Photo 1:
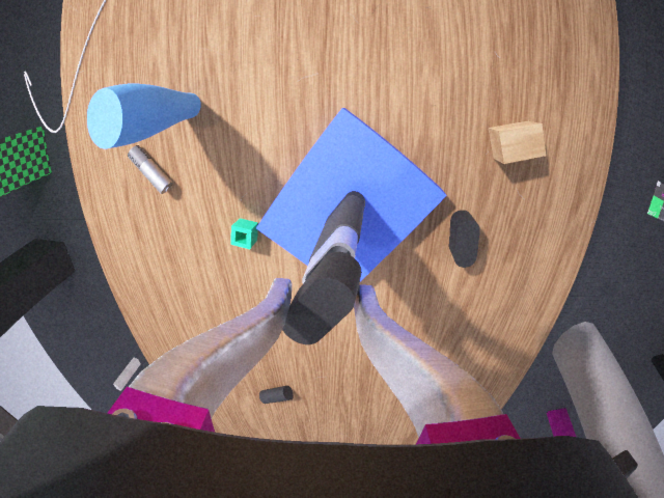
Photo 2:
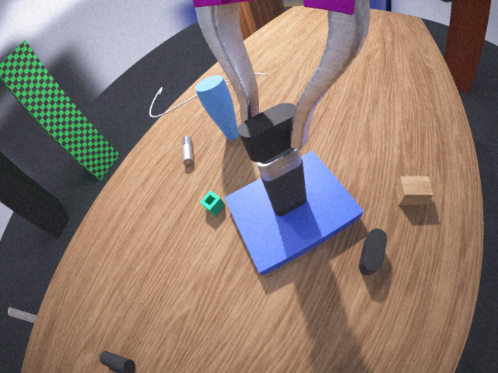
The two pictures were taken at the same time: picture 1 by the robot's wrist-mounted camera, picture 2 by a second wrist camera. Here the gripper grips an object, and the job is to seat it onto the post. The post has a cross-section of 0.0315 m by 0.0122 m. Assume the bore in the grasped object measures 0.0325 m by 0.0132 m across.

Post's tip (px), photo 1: [327, 269]
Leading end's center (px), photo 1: [327, 285]
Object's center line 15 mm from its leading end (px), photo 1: [318, 306]
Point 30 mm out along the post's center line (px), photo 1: [314, 312]
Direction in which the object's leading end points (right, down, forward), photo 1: [0.21, -0.43, 0.88]
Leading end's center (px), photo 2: [275, 145]
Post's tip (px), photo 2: [277, 151]
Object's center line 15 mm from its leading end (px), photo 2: [270, 126]
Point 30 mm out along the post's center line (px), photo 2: [268, 116]
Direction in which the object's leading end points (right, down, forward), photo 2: [0.29, 0.58, 0.76]
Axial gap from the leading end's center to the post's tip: 9.2 mm
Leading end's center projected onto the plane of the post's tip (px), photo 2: [278, 154]
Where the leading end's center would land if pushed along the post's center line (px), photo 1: [330, 273]
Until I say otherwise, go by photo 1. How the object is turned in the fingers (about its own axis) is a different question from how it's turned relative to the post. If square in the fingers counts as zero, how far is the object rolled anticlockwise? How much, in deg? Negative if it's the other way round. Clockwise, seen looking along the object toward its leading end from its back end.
-30
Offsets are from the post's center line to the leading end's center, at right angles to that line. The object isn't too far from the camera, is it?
Yes, it is.
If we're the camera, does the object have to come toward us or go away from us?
toward us
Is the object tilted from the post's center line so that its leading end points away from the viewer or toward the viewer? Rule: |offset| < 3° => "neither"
neither
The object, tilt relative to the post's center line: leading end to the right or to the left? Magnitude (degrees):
4° right
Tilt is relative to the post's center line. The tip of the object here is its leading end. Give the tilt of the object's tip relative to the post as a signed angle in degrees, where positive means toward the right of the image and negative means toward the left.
+4°
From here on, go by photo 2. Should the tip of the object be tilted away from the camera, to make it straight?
Yes
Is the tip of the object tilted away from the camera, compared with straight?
No
